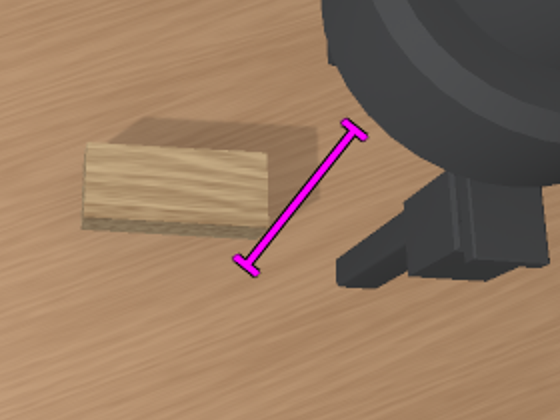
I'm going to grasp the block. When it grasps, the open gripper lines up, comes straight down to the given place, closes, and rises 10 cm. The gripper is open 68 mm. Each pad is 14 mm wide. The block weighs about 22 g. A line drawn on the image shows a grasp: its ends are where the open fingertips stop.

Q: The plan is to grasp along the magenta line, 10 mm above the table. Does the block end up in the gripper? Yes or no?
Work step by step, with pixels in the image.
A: Open fingertips: [246, 265] and [354, 129]
Way in: clear.
The fingers overlap it by 11 mm from their tips.
They only catch its edge, so the first finger pushes it aside.
Answer: No
